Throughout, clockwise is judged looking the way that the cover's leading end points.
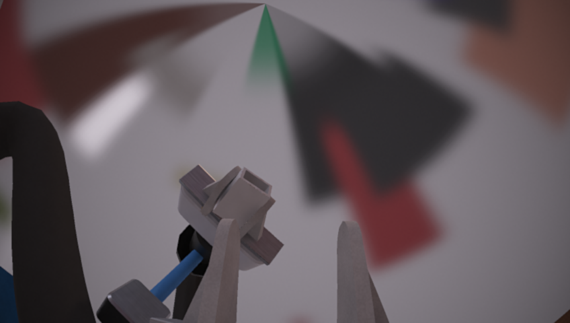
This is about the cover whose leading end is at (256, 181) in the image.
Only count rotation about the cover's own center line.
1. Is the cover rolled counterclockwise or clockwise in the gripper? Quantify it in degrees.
17.6 deg clockwise
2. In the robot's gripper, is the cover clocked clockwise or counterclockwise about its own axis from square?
Clockwise
